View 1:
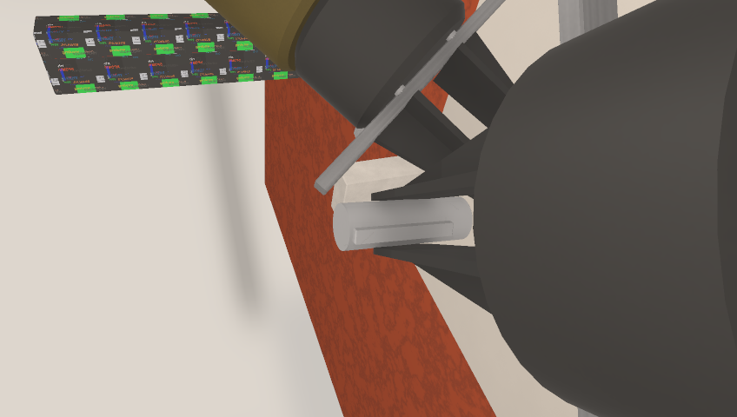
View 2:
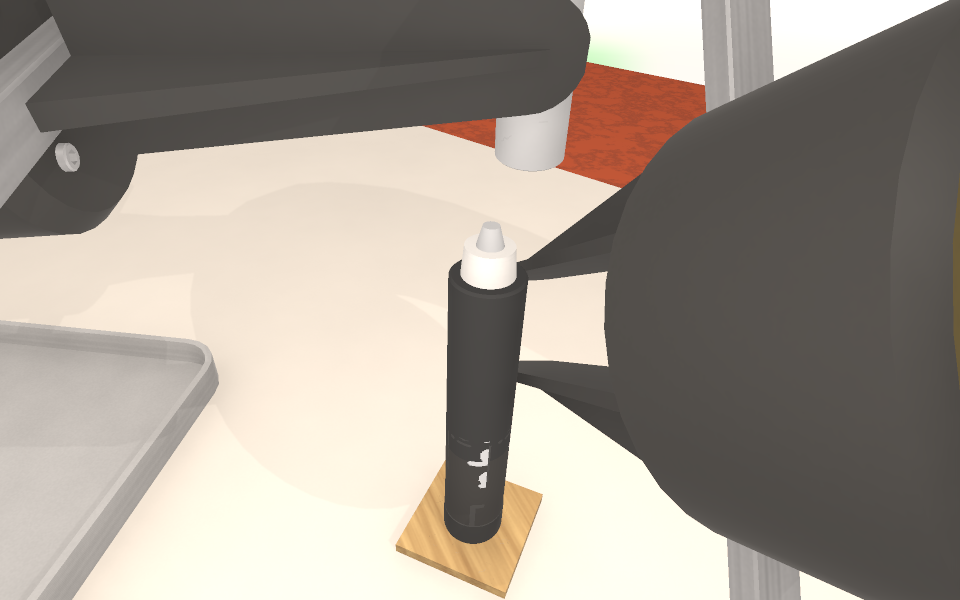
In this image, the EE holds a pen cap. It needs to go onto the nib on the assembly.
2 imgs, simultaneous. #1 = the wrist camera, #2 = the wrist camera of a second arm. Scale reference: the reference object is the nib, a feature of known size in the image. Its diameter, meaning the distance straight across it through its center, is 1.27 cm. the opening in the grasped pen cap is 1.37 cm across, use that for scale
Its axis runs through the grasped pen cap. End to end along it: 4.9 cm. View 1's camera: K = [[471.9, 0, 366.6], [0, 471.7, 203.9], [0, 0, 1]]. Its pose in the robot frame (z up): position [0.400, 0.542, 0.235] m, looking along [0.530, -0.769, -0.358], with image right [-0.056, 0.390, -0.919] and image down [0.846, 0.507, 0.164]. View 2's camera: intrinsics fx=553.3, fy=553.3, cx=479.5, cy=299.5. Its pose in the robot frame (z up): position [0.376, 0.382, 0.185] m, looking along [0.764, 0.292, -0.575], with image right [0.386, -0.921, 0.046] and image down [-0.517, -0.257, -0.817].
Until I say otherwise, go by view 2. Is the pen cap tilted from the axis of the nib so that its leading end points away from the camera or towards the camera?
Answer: Away
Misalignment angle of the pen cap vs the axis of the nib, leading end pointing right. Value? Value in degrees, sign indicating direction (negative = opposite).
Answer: 1
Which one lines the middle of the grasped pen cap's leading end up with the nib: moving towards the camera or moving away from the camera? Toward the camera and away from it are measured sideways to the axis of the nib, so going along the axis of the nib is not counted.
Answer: Towards
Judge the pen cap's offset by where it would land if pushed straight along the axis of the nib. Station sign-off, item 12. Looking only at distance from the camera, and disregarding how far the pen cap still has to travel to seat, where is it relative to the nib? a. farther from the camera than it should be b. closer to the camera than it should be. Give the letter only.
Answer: a
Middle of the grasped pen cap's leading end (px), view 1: (459, 217)
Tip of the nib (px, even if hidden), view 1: (486, 156)
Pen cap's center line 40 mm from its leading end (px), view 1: (365, 225)
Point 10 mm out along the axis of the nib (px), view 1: (463, 160)
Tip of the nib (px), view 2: (491, 225)
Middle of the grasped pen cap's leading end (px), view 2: (529, 154)
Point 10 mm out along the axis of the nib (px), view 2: (494, 180)
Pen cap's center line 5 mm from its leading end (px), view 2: (531, 135)
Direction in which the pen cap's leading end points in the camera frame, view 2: [-0.02, 0.75, 0.67]
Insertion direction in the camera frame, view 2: [-0.05, 0.82, 0.58]
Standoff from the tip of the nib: 7.1 mm
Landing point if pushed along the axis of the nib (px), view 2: (526, 182)
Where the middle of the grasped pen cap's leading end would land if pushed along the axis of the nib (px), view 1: (475, 214)
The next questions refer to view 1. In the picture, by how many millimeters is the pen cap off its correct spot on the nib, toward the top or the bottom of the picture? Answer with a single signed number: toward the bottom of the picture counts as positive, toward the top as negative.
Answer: +20.9 mm
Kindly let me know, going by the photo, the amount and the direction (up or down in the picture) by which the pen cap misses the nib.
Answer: Down, 20.9 mm
